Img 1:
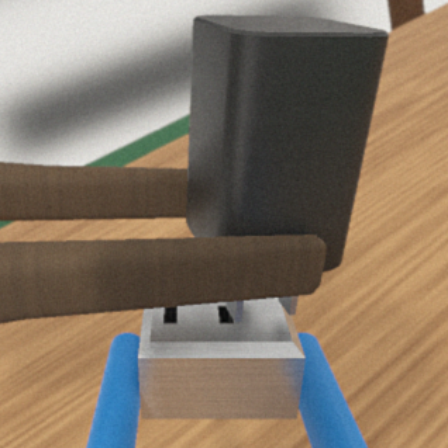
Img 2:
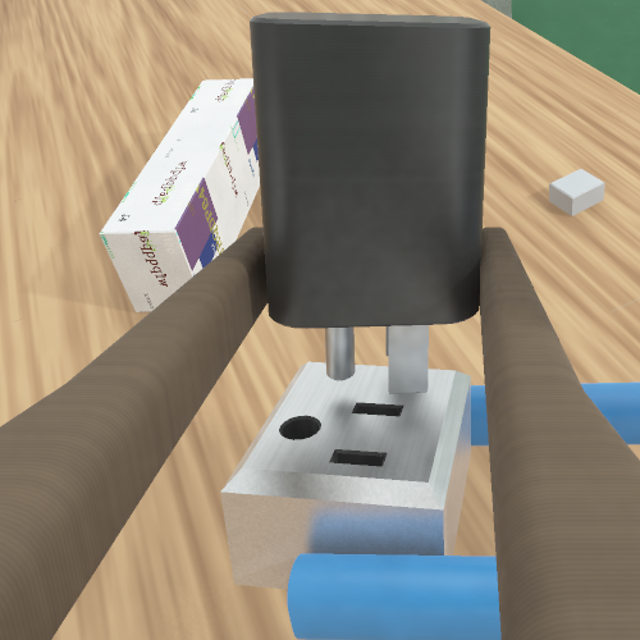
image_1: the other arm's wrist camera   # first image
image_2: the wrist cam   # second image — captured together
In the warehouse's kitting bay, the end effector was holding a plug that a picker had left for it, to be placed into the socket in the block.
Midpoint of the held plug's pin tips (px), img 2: [375, 373]
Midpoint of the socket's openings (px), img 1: [197, 302]
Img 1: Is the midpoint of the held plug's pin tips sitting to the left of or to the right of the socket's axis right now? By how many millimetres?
12.8 mm right
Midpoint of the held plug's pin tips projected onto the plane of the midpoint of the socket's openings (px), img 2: [376, 388]
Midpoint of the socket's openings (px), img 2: [336, 430]
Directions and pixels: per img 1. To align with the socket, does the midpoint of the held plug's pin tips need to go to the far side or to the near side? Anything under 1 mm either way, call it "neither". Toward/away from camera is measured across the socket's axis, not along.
Far side
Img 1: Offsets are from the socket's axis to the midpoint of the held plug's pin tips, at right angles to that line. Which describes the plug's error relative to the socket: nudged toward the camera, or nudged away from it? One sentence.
It's nudged toward the camera.
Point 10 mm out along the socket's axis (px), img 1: [198, 266]
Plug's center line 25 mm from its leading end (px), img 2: [374, 234]
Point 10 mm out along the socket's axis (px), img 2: [332, 374]
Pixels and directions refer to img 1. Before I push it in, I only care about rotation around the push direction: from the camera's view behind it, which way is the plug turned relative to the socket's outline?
Counterclockwise
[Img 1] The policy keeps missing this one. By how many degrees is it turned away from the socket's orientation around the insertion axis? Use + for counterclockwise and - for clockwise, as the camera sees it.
14°
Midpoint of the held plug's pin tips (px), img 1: [252, 299]
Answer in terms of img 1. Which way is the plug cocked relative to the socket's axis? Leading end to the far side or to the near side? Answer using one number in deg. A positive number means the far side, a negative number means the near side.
2
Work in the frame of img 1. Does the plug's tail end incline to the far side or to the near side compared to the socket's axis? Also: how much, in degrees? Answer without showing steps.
2° to the near side
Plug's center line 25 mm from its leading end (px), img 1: [263, 198]
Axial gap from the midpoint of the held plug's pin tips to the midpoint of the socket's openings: 2.9 mm
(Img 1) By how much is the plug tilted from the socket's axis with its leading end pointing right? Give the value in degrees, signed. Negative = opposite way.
-2
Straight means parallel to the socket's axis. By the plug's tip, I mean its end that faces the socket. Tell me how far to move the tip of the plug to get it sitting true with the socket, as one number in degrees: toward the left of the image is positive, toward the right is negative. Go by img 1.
-2°
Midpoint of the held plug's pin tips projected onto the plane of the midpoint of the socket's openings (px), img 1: [251, 310]
